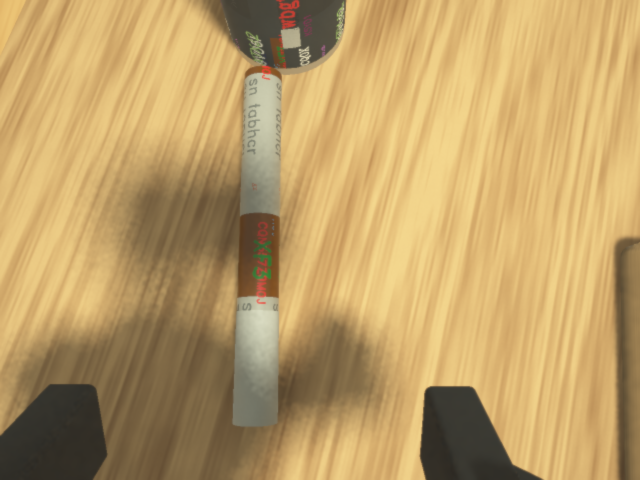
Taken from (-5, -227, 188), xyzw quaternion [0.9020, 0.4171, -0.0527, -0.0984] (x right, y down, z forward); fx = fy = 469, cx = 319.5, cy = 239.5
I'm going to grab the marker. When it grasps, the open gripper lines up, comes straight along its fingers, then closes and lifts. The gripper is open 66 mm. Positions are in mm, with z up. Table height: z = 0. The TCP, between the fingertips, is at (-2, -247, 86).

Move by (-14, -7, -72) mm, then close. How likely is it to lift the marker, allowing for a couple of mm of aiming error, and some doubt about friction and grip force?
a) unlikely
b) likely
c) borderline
c

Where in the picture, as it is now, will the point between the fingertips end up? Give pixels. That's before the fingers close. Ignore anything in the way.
(248, 372)

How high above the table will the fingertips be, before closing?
13 mm

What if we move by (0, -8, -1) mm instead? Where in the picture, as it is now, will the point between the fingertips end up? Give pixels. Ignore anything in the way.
(231, 448)

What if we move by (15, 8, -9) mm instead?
(334, 446)

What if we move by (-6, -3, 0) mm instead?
(232, 409)

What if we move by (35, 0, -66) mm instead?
(354, 476)
